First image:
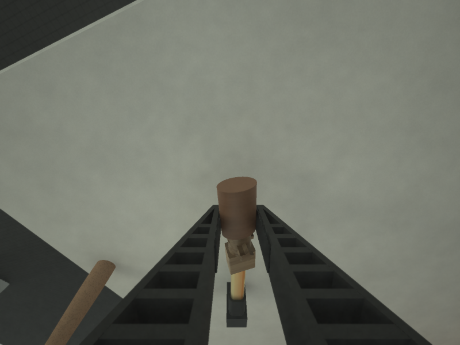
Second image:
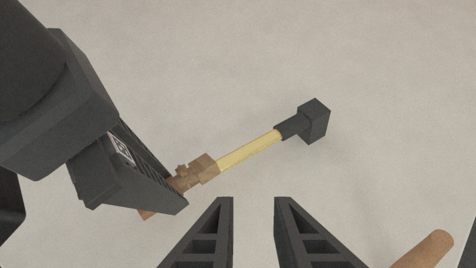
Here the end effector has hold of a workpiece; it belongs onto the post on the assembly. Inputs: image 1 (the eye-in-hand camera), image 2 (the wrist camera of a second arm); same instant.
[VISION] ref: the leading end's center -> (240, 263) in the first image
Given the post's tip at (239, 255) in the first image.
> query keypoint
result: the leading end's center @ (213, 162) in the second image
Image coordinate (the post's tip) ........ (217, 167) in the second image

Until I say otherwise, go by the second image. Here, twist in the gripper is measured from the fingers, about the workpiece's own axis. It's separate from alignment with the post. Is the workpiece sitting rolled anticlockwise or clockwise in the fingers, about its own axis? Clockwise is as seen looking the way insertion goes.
Anticlockwise
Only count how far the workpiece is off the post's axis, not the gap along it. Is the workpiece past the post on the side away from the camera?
No
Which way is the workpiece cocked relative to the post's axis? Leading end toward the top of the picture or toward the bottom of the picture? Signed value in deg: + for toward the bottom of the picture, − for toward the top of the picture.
-4
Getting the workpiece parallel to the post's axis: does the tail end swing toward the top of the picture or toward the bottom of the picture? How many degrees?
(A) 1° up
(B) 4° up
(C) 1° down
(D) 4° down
B
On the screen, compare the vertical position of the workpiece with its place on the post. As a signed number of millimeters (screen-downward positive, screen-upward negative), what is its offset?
-5 mm
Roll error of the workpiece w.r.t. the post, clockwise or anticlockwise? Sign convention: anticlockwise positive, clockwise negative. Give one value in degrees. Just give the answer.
+16
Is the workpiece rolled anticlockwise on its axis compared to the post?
Yes
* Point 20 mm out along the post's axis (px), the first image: (239, 239)
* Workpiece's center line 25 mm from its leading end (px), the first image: (239, 241)
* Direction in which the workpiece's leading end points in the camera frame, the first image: [0.06, 0.88, 0.48]
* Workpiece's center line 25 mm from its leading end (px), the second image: (189, 178)
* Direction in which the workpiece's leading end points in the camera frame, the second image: [0.80, -0.49, 0.33]
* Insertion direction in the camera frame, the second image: [0.84, -0.44, 0.32]
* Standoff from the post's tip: 3 mm
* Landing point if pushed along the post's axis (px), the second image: (216, 161)
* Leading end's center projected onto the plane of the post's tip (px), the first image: (240, 265)
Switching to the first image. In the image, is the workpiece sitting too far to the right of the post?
Yes
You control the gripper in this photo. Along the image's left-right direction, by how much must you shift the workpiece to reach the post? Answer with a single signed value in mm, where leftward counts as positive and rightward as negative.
+1 mm
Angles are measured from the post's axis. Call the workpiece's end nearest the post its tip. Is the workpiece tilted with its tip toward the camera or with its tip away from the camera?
It's tilted 2° with its tip toward the camera.
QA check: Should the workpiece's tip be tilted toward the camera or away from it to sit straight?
The tip should be tilted 2° away from the camera.
